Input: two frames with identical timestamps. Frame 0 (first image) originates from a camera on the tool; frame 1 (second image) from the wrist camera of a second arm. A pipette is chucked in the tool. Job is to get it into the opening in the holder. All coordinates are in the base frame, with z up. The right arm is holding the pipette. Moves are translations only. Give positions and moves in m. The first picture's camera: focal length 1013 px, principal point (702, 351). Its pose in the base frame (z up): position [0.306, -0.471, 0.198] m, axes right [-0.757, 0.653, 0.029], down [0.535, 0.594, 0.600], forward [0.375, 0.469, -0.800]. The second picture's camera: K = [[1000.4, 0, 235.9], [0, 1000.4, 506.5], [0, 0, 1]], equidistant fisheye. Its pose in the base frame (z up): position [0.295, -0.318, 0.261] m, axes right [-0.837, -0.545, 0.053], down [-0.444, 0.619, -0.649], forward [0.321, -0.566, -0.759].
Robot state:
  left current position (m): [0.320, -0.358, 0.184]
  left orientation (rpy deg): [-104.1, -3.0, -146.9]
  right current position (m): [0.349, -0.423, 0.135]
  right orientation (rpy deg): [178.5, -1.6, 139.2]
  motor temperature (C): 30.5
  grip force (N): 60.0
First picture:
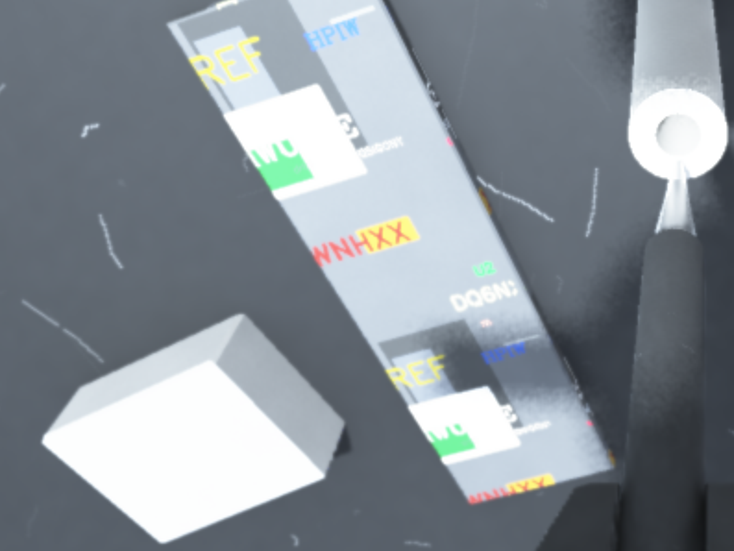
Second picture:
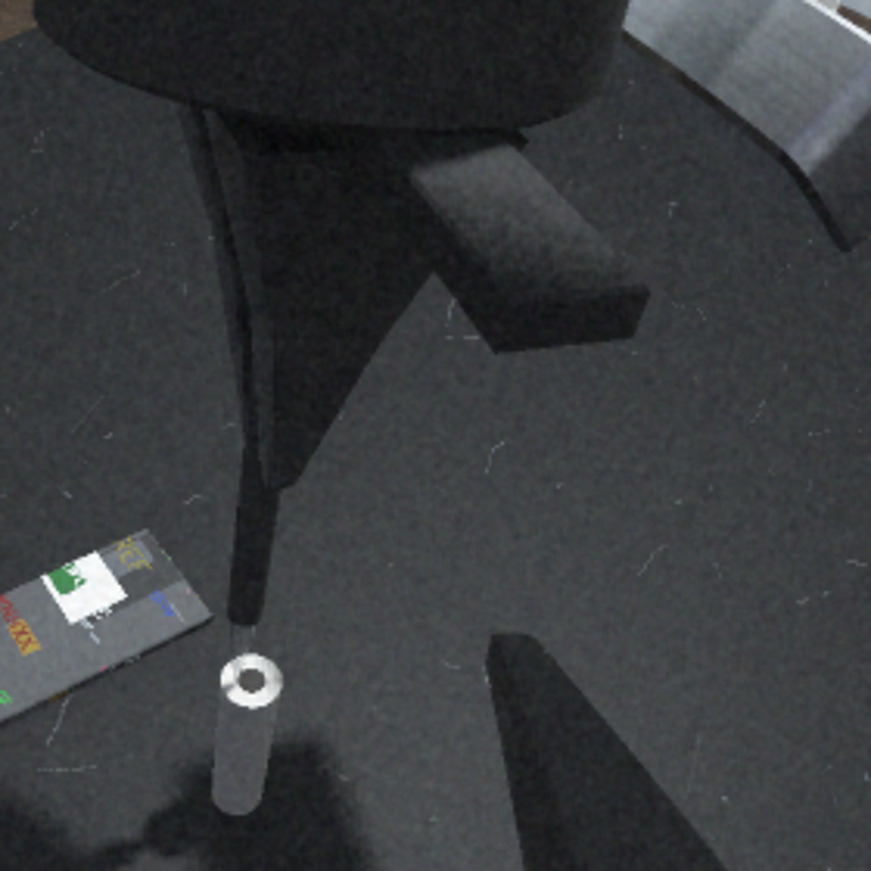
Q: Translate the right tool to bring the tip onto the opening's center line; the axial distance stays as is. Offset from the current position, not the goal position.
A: [-0.002, -0.003, 0.000]
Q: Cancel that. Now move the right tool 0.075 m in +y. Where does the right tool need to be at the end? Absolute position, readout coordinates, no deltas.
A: [0.349, -0.348, 0.135]
